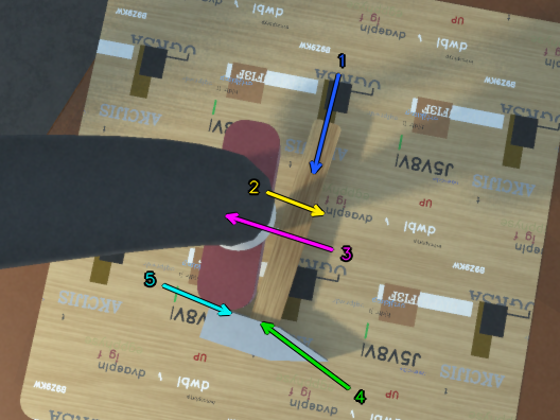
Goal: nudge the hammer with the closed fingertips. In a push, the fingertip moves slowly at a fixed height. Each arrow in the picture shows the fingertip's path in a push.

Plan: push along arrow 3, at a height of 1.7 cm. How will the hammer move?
It slides, and turns counterclockwise by about 45° (seen from above).
